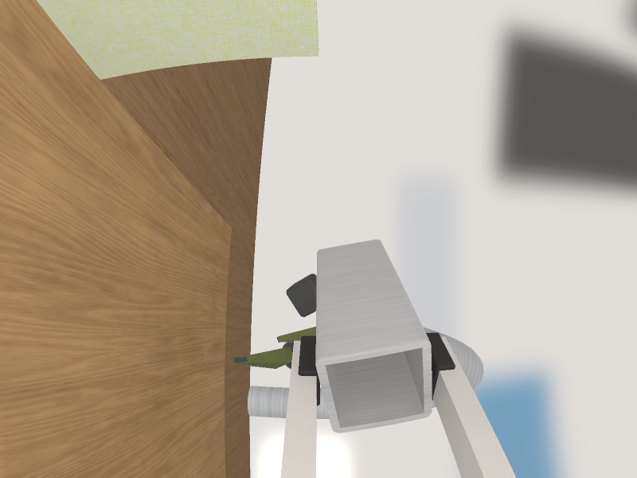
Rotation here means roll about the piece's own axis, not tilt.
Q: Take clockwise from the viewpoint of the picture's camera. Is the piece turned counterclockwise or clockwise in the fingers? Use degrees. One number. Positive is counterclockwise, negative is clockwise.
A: 10.7
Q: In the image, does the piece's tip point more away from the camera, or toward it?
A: away
